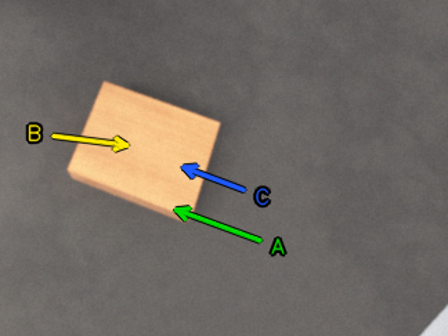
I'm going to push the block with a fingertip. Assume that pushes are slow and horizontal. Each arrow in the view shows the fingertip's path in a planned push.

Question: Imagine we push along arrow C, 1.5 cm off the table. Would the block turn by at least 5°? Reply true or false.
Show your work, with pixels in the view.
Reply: The push goes from (243, 189) to (184, 167).
In the view, it goes mostly left.
The center of mass is at (144, 151).
The push's line passes through the center of mass.
Pushing left, through the center of mass, slides it with almost no turn.
Answer: false
